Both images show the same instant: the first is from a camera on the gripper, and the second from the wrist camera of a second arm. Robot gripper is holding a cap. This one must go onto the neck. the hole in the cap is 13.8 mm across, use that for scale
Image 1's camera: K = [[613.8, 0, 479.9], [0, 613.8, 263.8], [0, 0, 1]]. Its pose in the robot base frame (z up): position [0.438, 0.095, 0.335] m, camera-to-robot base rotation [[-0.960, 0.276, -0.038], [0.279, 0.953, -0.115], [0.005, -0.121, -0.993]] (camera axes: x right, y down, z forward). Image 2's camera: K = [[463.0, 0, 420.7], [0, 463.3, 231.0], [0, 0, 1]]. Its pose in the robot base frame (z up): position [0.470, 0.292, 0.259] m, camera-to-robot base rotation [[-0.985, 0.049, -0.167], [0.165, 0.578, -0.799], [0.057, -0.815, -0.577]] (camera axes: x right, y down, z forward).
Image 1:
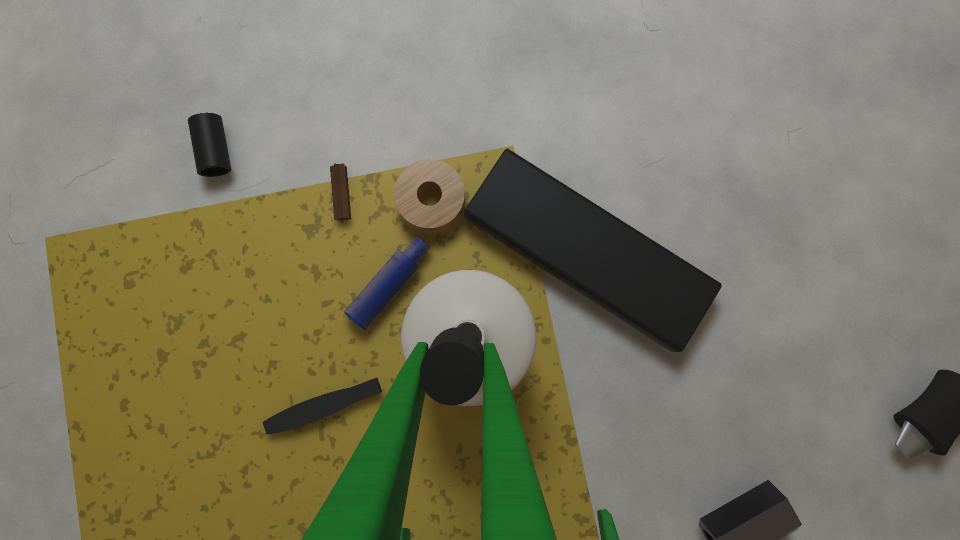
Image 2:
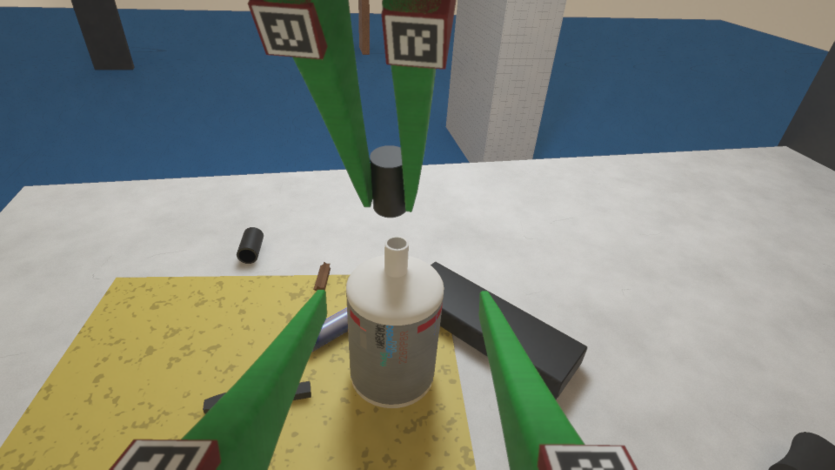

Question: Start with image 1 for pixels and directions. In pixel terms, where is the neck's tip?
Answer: (467,336)
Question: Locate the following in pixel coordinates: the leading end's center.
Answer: (456,354)
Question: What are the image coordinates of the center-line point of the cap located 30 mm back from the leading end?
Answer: (451,373)
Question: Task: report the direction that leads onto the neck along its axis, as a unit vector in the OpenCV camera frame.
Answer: [0.00, 0.12, 0.99]
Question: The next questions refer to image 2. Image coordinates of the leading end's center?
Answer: (390,206)
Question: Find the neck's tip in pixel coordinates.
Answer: (396,243)
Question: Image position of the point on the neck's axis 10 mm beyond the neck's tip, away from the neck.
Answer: (397,227)
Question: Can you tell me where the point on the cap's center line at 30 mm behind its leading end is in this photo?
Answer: (389,156)
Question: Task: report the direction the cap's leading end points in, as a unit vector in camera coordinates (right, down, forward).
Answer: [-0.02, 0.72, 0.69]
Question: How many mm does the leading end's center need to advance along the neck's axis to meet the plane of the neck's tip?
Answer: 26 mm
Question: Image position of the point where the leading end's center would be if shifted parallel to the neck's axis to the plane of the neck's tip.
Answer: (389,248)
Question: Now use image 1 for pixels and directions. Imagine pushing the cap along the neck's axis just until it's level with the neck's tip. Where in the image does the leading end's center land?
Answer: (459,352)
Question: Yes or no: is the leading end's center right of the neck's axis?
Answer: No
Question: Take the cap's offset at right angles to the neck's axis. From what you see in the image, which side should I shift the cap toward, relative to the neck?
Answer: The right
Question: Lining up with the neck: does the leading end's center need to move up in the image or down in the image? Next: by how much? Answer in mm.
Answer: Up, 6 mm
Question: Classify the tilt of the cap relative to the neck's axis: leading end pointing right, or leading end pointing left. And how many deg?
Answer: Right, 0.8 degrees
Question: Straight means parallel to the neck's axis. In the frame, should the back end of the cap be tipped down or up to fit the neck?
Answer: up
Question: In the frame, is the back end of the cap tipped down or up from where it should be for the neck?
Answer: down
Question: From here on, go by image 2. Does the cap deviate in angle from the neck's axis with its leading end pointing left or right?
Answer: Right
